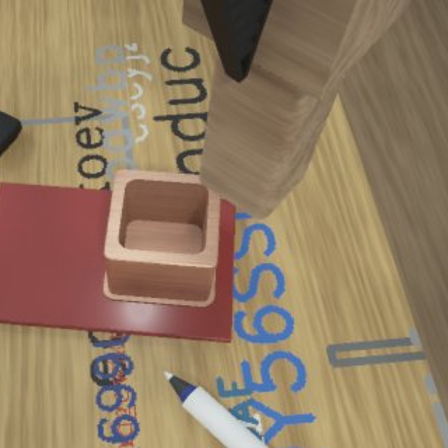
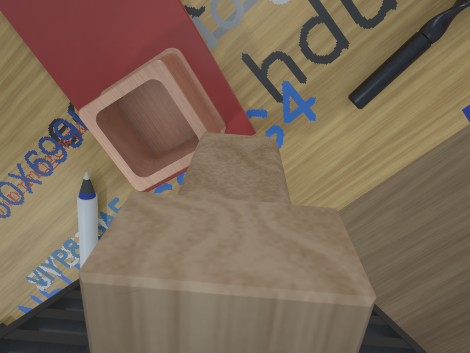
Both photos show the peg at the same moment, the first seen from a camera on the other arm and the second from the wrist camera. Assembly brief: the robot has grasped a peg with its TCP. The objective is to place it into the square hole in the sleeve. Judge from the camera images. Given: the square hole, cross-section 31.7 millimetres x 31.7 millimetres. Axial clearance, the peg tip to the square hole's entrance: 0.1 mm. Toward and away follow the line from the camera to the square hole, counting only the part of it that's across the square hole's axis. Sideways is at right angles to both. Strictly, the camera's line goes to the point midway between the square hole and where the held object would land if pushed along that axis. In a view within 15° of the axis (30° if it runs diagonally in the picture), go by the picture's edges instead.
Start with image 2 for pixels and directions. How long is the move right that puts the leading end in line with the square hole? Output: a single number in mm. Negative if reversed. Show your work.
Leading end at (236, 171), square hole at (147, 131)
Gap along the axis ≈ 0.1 mm
Pushed straight in, it lands at (236, 171)
Its miss has a component of 97.1 px right
Scale that way ≈ 2.52 px/mm
Offset = 97.1 / 2.52 = 38.5 mm
Answer: -38.5
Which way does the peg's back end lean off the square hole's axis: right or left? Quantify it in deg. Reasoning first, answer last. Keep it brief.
Leading end at (236, 171)
50 mm back along its center line: (230, 245)
If it were straight, that would be at (230, 245)
The difference has a component of 0.0 px left
At about 3.54 px/mm, that's 0.0 / 3.54 = 0.0 mm
Its back end leans asin(0.0 / 50) = 0° that way
Answer: 0 degrees
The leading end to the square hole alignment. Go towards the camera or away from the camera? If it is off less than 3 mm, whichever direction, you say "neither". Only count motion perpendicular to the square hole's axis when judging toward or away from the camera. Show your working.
Image 2: leading end at (236, 171), square hole at (147, 131)
Image 1: leading end at (252, 175), square hole at (164, 215)
Let g be the gap along the axis, d the offset away from image 2's camera, and s the offset to the right in image 2
s ≈ 38.5 mm
In image 2 it looks -10.9 mm out along the axis: 0.4 g + 0.86 d - 0.31 s = -10.9
In image 1 it looks 16.6 mm out along the axis: 0.6 g - 0.66 d + 0.45 s = 16.6
Solving: g = 0.1 mm, d = 1.2 mm
Answer: neither
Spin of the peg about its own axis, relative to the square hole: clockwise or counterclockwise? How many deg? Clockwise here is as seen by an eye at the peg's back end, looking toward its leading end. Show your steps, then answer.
Across its leading end, its midline runs from (198, 168) to (274, 174)
Matched to the square hole, that would run from (204, 188) to (270, 153)
So it's rolled about 35° clockwise
Answer: 35 degrees clockwise
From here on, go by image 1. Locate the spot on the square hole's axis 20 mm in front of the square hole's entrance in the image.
(166, 178)
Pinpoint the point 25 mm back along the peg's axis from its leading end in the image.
(265, 125)
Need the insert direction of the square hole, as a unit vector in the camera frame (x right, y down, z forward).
[0.00, 0.40, 0.92]
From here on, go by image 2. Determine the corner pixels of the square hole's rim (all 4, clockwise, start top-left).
(90, 116), (157, 74), (203, 145), (140, 181)
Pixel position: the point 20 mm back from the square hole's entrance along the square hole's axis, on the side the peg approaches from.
(132, 149)
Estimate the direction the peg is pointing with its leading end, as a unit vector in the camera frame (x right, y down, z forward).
[0.04, -0.42, 0.91]
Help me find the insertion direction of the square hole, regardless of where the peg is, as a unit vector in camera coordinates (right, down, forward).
[0.04, -0.42, 0.91]
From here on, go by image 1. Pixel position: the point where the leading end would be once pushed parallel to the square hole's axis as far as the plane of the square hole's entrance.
(252, 175)
